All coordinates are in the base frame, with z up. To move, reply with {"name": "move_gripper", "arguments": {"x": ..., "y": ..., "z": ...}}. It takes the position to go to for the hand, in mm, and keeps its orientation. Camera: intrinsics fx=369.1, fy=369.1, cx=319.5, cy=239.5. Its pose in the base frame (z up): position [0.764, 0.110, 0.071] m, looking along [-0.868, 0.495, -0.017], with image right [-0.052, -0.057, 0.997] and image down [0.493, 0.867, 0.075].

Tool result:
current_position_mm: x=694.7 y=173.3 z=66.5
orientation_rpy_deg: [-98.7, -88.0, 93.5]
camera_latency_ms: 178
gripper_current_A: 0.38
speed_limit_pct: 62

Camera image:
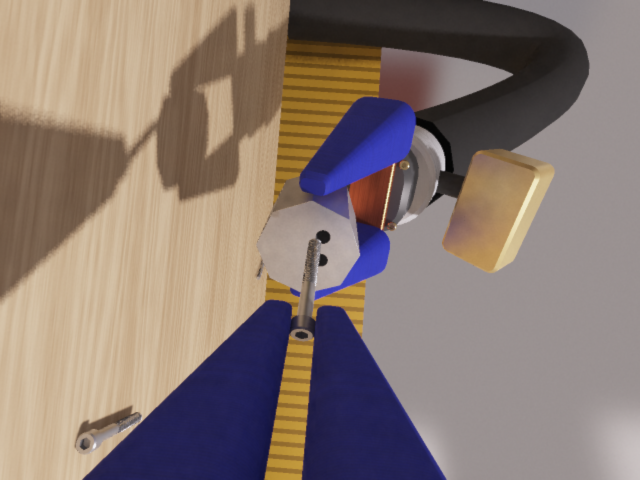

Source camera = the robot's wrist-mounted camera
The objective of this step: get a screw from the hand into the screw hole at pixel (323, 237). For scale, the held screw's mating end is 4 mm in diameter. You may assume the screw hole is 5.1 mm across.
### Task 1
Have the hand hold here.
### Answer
{"name": "move_gripper", "arguments": {"x": 694.7, "y": 173.3, "z": 66.5}}
